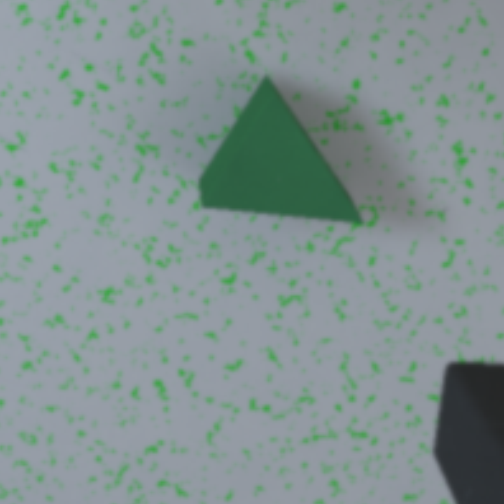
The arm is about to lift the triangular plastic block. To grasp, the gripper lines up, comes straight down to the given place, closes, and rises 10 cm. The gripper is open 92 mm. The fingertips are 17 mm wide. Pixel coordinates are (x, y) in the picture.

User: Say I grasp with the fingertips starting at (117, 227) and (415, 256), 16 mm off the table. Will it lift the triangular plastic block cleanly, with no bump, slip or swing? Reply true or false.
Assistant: false
